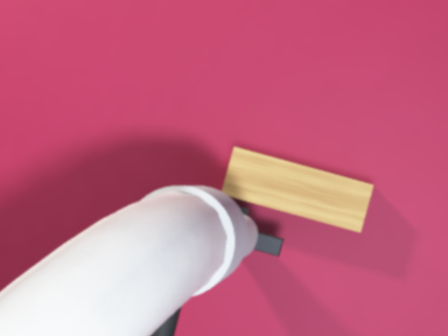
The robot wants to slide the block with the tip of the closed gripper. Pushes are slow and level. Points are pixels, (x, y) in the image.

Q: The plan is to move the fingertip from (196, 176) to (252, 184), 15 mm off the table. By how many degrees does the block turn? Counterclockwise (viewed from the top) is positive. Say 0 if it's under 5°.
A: 0
